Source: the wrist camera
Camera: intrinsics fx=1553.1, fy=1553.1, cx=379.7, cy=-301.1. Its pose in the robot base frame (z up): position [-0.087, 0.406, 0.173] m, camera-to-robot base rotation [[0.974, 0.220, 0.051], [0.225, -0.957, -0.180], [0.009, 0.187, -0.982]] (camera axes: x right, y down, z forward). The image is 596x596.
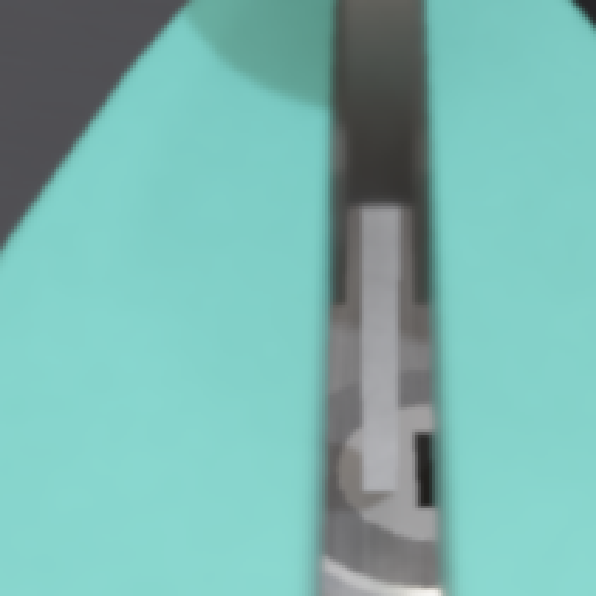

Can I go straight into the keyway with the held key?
Not yet. Swing the held key's back end 16 degrees away from the viewer, pivoting on its tip. Move the held key 3.5 mm to the right and 1.4 mm away from the viewer. Then slide it straight in.
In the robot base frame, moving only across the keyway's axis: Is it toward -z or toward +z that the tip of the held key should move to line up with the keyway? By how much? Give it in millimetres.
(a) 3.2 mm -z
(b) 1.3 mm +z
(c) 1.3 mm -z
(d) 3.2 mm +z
c
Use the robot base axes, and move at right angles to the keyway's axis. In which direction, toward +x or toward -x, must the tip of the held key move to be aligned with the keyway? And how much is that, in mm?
+x, 3.4 mm
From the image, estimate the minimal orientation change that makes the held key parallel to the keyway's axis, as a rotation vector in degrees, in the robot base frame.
[-15, -4, 0]
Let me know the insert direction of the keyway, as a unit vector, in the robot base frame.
[0.22, -0.97, 0.00]
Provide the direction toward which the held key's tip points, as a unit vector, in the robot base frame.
[0.22, -0.94, -0.27]
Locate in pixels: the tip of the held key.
x=380, y=477
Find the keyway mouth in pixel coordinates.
x=437, y=468
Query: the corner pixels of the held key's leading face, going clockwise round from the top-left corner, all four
x=363, y=464, x=396, y=464, x=396, y=491, x=363, y=491
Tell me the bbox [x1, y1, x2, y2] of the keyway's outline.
[413, 431, 464, 508]
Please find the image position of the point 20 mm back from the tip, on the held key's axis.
x=380, y=230
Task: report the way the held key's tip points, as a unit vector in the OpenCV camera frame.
[0.00, 0.89, 0.45]
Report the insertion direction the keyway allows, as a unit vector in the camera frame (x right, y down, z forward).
[0.00, 0.98, 0.19]
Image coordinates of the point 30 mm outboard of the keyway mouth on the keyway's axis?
x=441, y=1
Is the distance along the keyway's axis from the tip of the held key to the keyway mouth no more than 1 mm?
yes
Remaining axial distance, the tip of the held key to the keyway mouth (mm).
0.4 mm
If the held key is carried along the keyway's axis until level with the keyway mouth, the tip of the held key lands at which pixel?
x=380, y=483
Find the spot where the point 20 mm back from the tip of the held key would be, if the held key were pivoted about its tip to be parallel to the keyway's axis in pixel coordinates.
x=380, y=168
